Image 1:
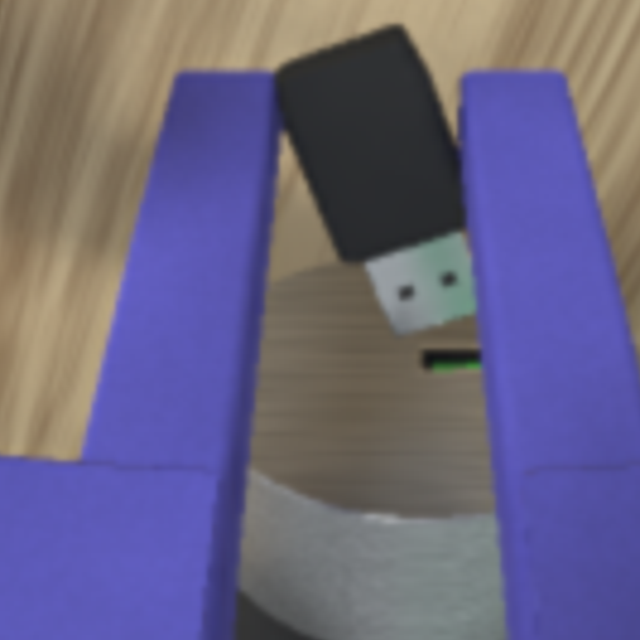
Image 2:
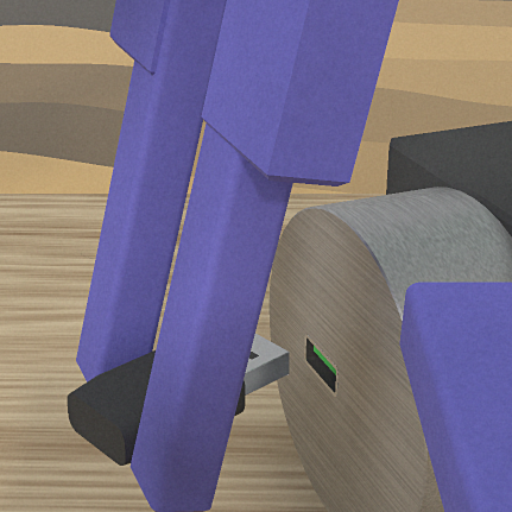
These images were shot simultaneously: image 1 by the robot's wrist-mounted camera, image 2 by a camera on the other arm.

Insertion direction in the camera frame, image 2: [0.94, -0.15, 0.30]
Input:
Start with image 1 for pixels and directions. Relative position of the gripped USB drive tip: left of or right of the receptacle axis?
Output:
Left
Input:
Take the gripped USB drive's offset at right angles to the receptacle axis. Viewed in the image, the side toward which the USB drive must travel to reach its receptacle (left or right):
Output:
Right
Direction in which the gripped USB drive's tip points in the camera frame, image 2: [0.77, -0.28, 0.57]
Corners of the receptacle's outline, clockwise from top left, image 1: (420, 349), (511, 347), (515, 368), (422, 370)
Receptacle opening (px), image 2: (320, 364)
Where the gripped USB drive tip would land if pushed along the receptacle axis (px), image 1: (438, 396)
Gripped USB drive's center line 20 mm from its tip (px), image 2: (174, 391)
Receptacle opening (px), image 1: (467, 359)
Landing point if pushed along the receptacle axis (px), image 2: (333, 336)
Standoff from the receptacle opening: 13 mm
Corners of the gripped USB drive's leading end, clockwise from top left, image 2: (242, 324), (290, 351), (290, 374), (242, 347)
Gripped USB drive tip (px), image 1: (441, 314)
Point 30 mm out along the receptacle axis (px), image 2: (163, 396)
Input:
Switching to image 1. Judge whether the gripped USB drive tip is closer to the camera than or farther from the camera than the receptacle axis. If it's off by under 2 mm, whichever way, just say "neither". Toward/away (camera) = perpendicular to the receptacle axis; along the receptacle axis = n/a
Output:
Closer
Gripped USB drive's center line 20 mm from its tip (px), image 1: (386, 174)
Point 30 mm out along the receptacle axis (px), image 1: (477, 157)
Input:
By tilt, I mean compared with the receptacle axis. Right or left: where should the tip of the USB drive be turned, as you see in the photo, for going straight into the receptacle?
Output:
left
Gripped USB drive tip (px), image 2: (265, 349)
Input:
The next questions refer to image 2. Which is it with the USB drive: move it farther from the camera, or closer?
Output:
Move it farther from the camera, 8 mm.
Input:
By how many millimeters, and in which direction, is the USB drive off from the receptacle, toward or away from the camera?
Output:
8 mm toward the camera
